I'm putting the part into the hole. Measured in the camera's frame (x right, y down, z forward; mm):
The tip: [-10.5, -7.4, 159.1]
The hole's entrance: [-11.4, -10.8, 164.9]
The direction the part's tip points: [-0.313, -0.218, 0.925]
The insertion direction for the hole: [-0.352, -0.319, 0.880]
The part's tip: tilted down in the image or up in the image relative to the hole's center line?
Down
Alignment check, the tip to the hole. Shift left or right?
Right
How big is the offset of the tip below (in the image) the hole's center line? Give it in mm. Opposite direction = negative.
1
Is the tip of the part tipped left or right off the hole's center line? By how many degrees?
Right, 2°
